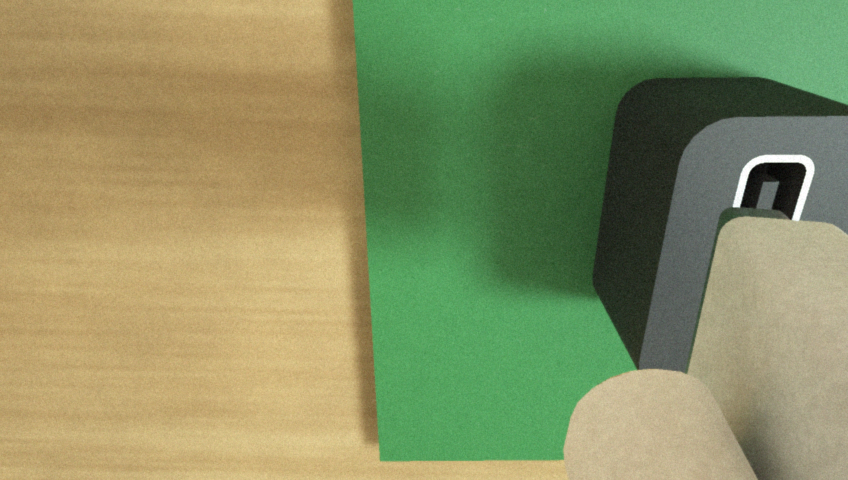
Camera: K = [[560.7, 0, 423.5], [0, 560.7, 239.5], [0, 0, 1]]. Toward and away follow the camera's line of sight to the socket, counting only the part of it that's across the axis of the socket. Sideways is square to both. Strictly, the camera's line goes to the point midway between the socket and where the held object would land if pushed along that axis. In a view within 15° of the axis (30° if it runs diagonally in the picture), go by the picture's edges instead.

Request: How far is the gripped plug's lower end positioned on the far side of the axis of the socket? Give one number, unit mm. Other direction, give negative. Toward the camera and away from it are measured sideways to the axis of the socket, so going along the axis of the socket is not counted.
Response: -5.5
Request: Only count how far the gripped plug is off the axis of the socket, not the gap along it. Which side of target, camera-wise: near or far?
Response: Near.
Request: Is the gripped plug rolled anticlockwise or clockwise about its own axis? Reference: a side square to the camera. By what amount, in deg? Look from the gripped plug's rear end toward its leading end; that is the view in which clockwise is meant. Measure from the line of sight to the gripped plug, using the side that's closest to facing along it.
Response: clockwise, 35°
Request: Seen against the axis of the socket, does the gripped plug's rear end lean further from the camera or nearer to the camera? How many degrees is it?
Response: nearer, 12°
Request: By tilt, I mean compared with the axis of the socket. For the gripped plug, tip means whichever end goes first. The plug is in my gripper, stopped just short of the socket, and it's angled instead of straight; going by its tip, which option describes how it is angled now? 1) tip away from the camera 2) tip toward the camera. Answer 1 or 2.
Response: 1
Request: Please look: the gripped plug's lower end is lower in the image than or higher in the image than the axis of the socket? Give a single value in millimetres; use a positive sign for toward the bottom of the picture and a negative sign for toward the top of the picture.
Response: 7.7
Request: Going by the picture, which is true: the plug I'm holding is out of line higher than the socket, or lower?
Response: lower
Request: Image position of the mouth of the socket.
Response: (753, 255)
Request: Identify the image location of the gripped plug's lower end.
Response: (729, 309)
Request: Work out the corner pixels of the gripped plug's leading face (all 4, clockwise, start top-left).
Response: (721, 205), (787, 210), (736, 401), (679, 393)
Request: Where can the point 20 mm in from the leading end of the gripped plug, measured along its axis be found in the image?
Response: (779, 400)
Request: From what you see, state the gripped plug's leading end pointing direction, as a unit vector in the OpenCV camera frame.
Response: [0.22, -0.37, 0.90]
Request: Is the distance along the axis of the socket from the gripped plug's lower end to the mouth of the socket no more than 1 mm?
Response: no
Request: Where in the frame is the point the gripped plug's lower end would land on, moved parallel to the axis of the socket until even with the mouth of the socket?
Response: (691, 267)
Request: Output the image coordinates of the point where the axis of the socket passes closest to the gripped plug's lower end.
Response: (800, 296)
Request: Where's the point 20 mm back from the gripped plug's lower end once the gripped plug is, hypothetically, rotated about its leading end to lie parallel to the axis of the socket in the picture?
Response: (820, 413)
